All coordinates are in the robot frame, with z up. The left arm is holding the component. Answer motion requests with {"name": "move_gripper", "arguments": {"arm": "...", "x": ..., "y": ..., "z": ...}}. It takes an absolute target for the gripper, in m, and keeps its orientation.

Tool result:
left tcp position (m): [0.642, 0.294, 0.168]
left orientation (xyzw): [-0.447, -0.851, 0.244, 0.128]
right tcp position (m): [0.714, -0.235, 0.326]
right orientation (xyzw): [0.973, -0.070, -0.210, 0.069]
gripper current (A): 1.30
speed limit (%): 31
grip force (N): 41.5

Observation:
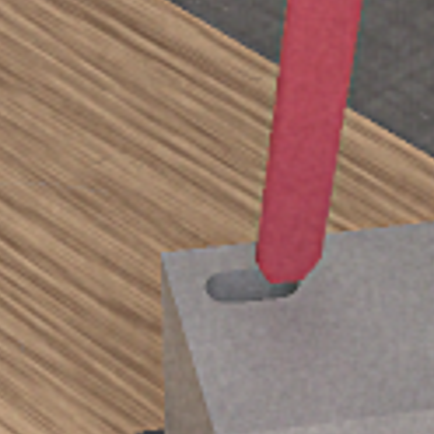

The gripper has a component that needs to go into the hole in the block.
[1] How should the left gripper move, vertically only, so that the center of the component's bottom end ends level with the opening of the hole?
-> {"name": "move_gripper", "arguments": {"arm": "left", "x": 0.642, "y": 0.294, "z": 0.166}}
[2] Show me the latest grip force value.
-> 41.5 N
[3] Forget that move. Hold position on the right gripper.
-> {"name": "move_gripper", "arguments": {"arm": "right", "x": 0.714, "y": -0.235, "z": 0.326}}
